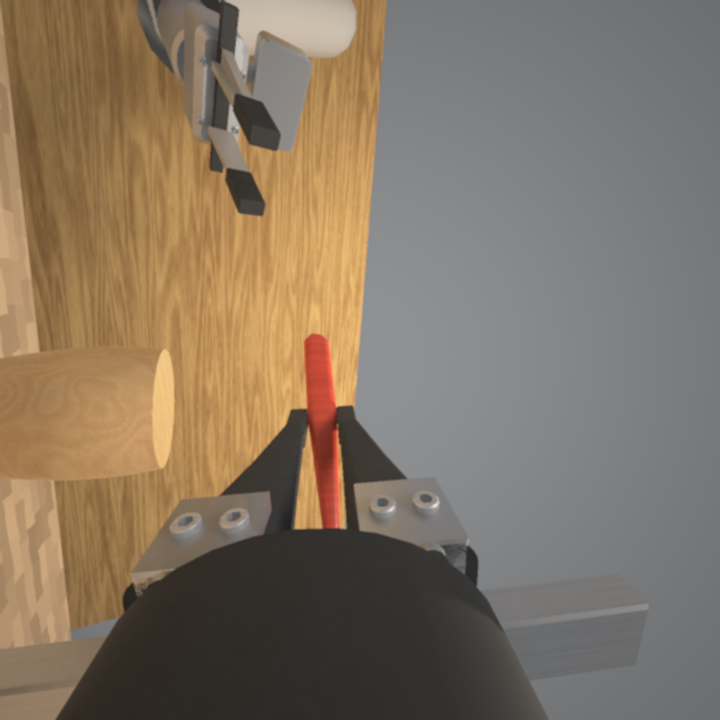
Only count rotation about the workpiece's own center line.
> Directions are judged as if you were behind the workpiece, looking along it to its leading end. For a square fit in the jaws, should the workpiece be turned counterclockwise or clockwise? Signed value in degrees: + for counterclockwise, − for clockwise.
16

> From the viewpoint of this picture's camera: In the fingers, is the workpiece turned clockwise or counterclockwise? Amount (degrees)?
16 deg clockwise

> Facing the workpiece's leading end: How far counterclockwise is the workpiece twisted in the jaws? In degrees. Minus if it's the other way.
16

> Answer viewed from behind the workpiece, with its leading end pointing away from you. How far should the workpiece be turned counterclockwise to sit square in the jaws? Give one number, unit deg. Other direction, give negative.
16
